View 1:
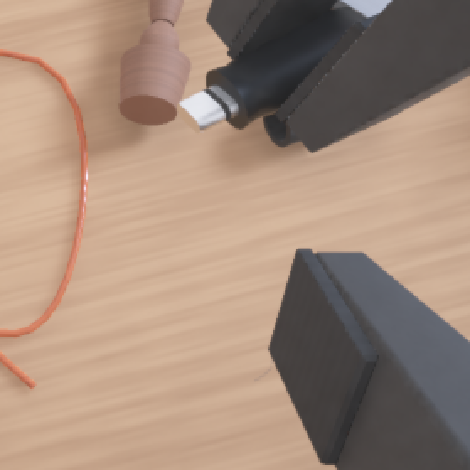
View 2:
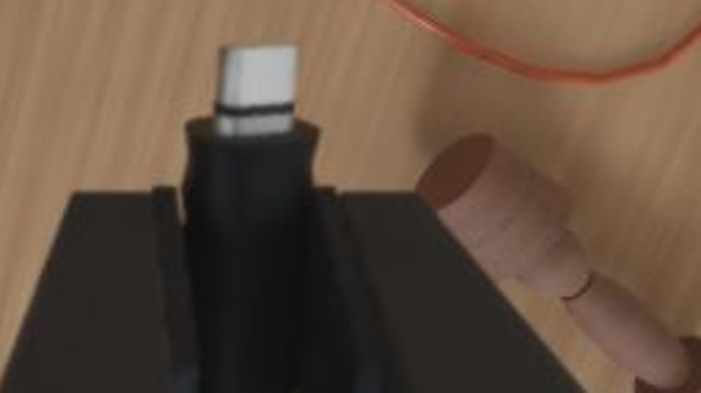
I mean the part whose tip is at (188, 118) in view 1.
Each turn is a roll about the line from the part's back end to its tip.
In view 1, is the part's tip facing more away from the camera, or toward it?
toward
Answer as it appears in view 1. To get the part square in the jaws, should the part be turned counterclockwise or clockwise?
clockwise
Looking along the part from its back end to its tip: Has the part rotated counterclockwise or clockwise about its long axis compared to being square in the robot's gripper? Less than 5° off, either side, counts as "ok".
clockwise
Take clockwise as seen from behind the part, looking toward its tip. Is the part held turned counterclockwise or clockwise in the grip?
clockwise
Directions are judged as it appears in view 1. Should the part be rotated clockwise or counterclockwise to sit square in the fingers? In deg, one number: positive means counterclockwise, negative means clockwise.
-23
